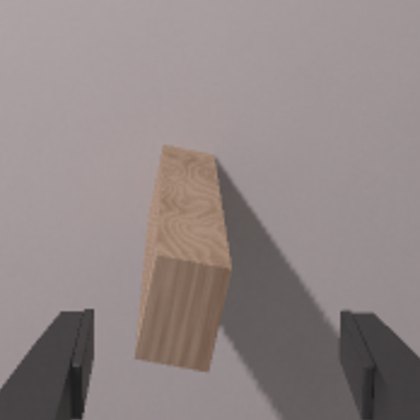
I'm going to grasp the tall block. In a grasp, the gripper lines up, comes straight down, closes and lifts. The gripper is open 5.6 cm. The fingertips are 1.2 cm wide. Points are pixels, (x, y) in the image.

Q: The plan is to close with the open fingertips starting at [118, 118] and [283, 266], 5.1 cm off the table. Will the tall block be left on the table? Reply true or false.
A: true
